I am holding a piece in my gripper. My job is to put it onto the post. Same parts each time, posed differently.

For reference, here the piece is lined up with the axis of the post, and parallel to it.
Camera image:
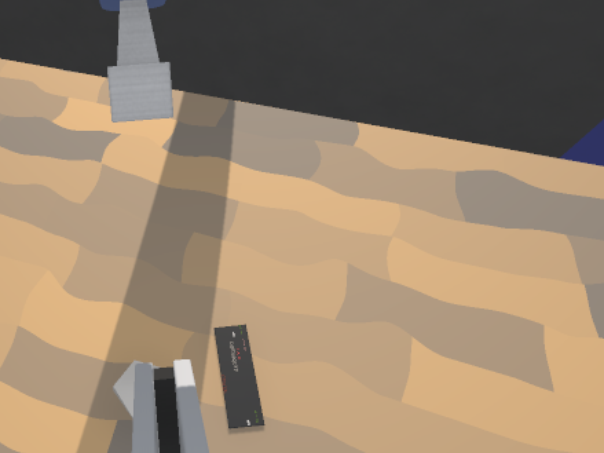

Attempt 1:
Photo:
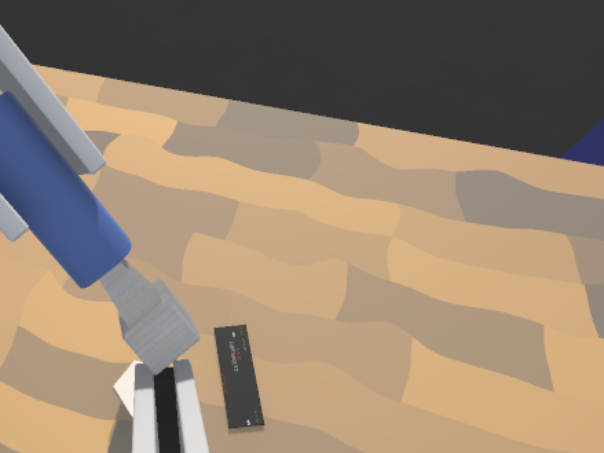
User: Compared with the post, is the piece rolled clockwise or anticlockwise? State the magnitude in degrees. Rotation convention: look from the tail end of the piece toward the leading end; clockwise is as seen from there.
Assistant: Anticlockwise, 7°
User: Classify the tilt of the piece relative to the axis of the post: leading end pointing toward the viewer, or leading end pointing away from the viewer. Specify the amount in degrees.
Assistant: Away, 9°
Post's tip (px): [163, 373]

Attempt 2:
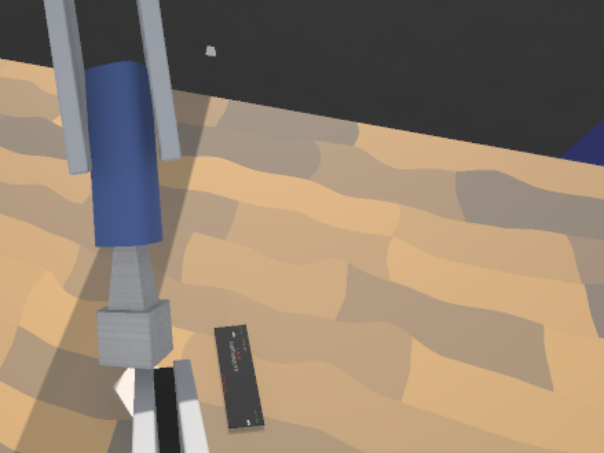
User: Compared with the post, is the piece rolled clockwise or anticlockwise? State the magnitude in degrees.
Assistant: Clockwise, 25°
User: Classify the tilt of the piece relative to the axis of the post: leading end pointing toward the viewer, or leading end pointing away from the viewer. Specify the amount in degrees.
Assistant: Toward, 10°
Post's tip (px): [163, 373]

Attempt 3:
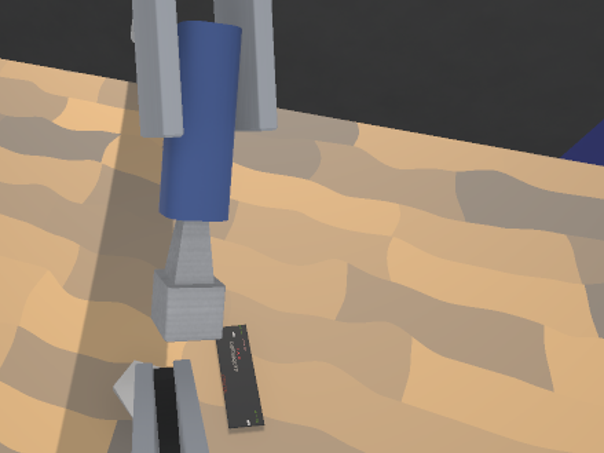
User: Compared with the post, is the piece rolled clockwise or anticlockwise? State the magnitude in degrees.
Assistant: Anticlockwise, 13°
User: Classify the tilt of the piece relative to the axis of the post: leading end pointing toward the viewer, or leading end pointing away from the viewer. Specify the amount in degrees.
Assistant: Toward, 2°
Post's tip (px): [163, 373]

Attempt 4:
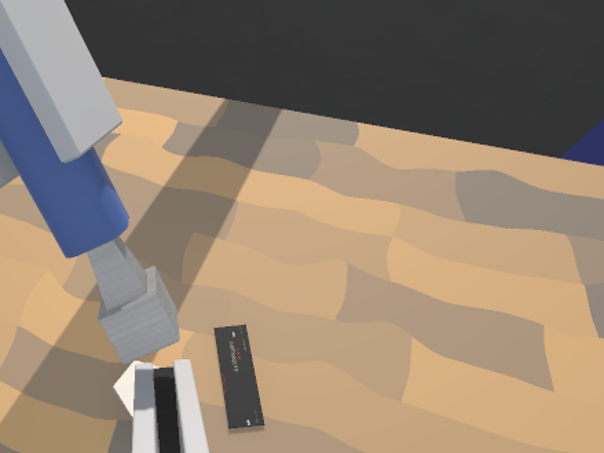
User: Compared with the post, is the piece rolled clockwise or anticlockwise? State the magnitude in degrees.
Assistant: Clockwise, 2°
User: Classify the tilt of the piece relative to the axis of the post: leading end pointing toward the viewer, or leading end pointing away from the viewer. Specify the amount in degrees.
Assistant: Away, 7°
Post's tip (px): [163, 373]

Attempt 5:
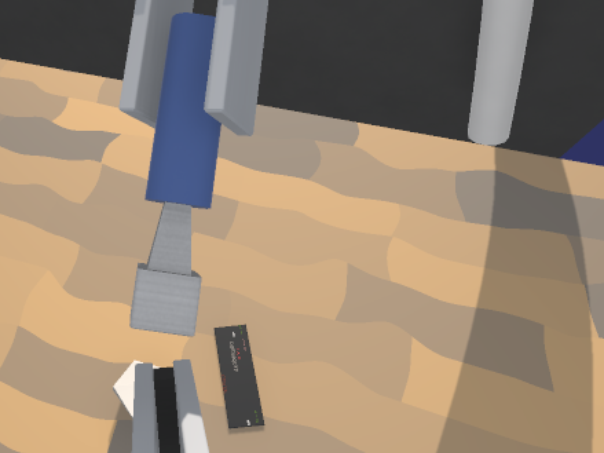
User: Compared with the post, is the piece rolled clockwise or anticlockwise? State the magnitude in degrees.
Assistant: 0°
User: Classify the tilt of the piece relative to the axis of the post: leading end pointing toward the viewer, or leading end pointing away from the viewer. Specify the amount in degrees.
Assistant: Toward, 13°
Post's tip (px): [163, 373]

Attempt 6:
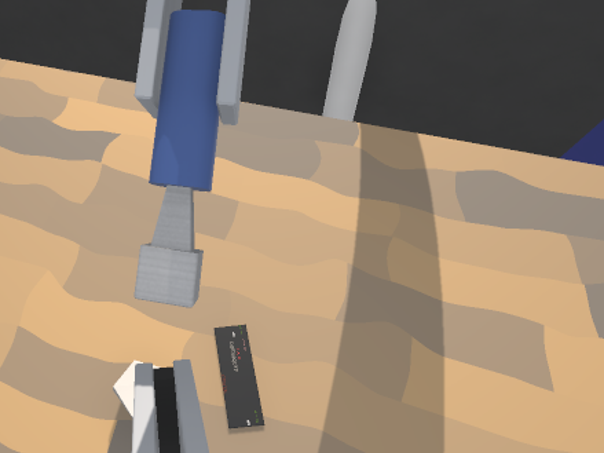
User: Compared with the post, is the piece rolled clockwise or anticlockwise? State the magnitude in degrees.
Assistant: Clockwise, 13°
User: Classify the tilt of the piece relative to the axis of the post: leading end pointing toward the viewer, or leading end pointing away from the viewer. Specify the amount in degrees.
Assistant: Toward, 12°
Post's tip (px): [163, 373]

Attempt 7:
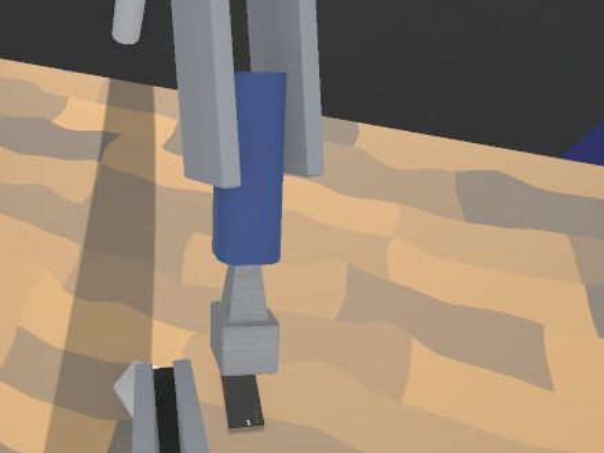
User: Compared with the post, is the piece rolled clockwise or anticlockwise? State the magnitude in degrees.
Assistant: Anticlockwise, 4°
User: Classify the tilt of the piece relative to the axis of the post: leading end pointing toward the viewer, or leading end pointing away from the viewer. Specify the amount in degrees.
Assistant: Away, 2°
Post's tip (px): [163, 373]
